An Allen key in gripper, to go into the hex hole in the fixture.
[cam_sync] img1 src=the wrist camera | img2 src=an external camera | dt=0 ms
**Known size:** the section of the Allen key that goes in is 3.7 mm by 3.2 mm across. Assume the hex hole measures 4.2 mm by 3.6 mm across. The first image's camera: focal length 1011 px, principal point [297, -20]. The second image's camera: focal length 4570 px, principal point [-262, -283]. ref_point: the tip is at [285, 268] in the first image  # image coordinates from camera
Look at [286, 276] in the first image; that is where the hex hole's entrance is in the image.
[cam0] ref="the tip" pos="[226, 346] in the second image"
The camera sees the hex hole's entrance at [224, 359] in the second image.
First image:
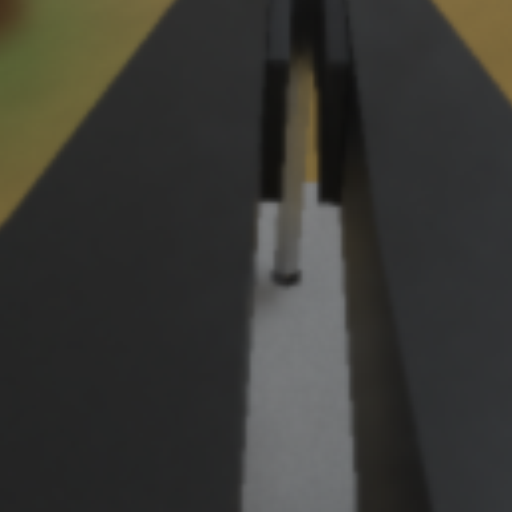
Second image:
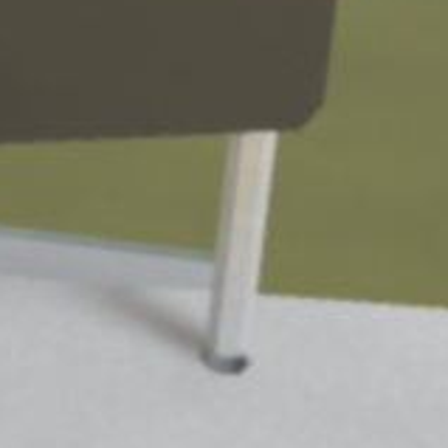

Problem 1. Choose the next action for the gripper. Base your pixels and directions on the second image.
It's lined up and straight, so push it straight in.
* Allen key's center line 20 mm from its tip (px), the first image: [294, 137]
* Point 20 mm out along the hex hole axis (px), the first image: [294, 146]
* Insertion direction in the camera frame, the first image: [-0.05, 0.93, 0.37]
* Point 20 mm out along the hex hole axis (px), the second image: [248, 164]
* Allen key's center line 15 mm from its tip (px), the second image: [244, 201]
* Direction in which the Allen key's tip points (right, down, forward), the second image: [-0.04, 0.87, 0.50]
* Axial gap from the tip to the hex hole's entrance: 1.2 mm
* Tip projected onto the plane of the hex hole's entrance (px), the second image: [225, 358]
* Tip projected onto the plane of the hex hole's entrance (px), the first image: [285, 275]
